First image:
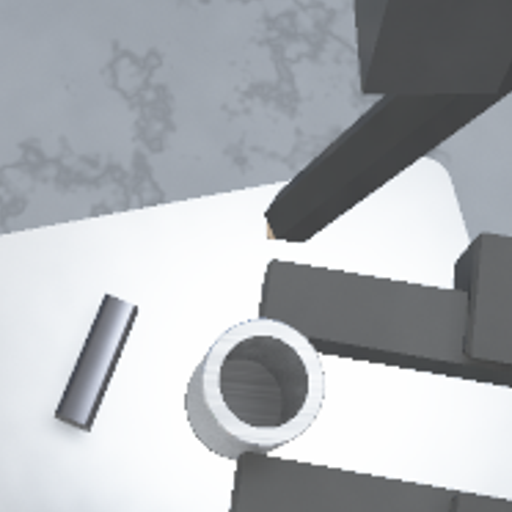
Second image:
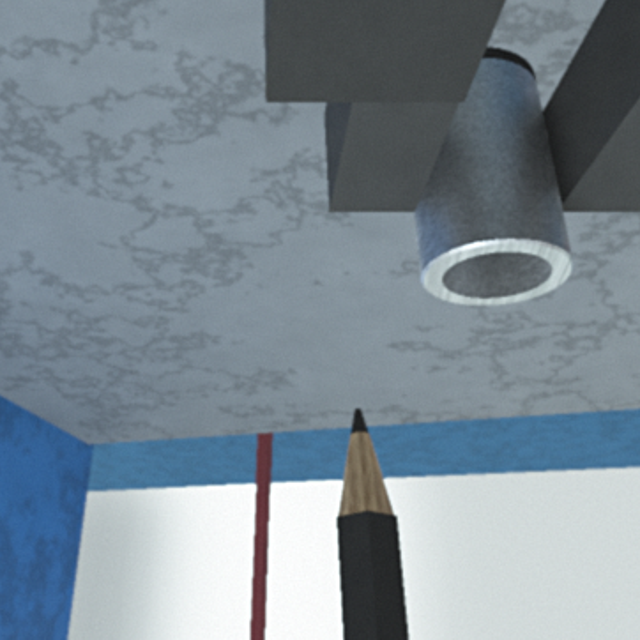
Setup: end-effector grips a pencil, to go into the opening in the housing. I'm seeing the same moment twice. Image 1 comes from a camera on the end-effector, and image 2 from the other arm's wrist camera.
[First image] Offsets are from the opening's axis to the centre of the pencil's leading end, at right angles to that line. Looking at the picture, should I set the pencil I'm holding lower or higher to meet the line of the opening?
lower
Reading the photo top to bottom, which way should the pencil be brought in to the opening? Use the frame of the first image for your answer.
Toward the bottom
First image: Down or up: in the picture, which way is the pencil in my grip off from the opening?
up
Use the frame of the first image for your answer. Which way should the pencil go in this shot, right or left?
It should go right.
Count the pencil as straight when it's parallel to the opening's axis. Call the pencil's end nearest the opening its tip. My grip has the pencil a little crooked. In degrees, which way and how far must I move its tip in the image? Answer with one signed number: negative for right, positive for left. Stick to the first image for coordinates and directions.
-5.7°
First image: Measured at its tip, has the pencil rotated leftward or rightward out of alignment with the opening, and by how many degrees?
Leftward, 5.7°
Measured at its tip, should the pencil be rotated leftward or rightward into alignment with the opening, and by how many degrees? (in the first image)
Rightward, 5.7°
